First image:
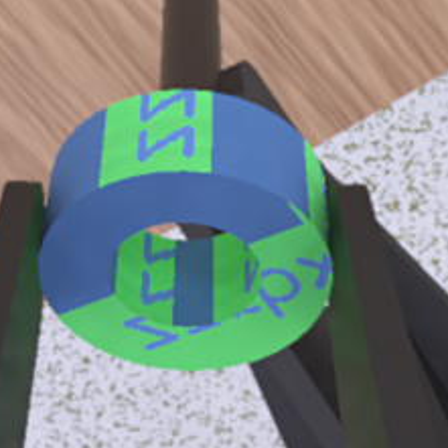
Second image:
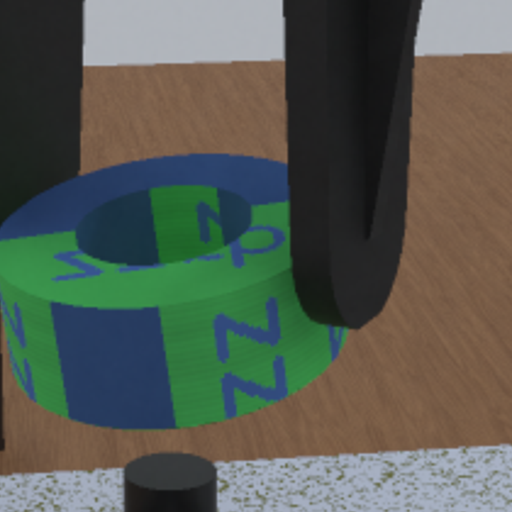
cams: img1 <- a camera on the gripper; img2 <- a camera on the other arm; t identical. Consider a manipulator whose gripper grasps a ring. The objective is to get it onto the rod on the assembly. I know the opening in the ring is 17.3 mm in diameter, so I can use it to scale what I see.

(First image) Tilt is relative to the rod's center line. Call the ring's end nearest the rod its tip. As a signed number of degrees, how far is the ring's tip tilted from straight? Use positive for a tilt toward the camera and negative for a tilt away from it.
+13°

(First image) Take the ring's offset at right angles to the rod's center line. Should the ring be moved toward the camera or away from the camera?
away from the camera
